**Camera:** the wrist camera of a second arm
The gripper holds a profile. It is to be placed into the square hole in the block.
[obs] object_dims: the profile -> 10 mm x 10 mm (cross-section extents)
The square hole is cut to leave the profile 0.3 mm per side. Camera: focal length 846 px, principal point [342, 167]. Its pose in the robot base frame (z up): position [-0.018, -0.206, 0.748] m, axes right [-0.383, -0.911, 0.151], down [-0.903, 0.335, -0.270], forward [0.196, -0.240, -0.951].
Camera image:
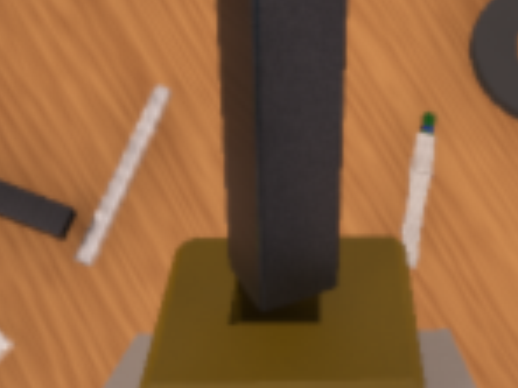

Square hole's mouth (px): [276, 294]
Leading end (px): [282, 274]
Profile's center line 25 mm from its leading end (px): [281, 81]
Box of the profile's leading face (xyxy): [226, 240, 340, 312]
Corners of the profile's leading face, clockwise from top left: [226, 263], [301, 240], [340, 286], [261, 312]
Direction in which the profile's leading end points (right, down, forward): [-0.03, 0.86, 0.52]
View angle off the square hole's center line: 51.5°
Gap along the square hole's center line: 4.1 mm
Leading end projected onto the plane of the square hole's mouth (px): [284, 302]
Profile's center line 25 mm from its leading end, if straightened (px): [272, 79]
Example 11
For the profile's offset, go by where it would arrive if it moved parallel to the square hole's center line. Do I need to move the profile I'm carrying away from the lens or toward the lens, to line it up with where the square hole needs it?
I need to move it away from the lens.
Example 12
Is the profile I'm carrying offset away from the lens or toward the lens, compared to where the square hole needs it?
It's offset toward the lens.
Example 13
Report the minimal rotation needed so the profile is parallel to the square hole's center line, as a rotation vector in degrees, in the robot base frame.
[-1, 2, 1]
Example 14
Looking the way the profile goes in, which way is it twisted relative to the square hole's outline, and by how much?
Counterclockwise, 28.1°
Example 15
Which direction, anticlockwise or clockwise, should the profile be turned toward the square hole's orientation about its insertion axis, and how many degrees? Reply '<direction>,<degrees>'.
clockwise,28.1
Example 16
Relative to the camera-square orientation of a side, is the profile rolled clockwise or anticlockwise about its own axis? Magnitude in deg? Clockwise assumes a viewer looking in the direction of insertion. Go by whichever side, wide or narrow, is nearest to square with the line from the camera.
Anticlockwise, 25.2°
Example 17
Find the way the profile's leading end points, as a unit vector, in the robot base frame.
[-0.66, 0.19, -0.73]
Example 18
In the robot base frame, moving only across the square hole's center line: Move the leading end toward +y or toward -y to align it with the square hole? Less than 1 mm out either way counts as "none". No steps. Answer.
none
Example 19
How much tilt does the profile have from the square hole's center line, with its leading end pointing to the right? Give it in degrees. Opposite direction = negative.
-2.1
